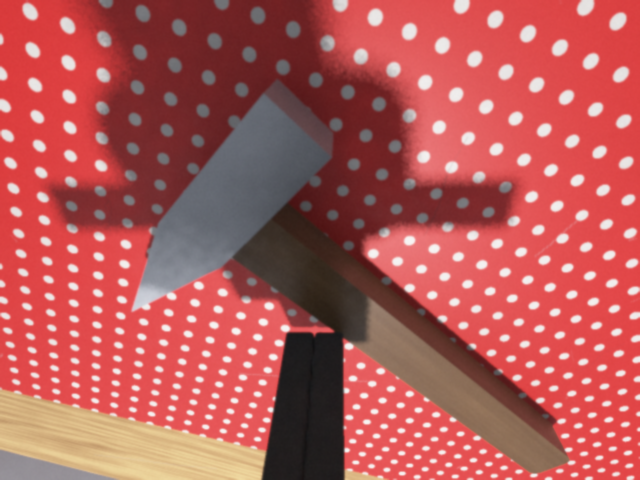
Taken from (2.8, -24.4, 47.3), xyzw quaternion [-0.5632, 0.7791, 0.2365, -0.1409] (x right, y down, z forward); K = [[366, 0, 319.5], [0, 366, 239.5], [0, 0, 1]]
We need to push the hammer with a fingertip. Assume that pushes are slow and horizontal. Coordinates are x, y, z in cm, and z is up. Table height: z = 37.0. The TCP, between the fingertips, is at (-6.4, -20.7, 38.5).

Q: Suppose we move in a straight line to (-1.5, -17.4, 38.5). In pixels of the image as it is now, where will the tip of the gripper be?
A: (159, 260)

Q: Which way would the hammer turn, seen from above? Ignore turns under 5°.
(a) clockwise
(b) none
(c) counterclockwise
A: a

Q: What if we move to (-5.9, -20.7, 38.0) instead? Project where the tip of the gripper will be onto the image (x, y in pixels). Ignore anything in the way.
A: (311, 326)

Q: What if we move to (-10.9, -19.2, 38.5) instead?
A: (318, 428)
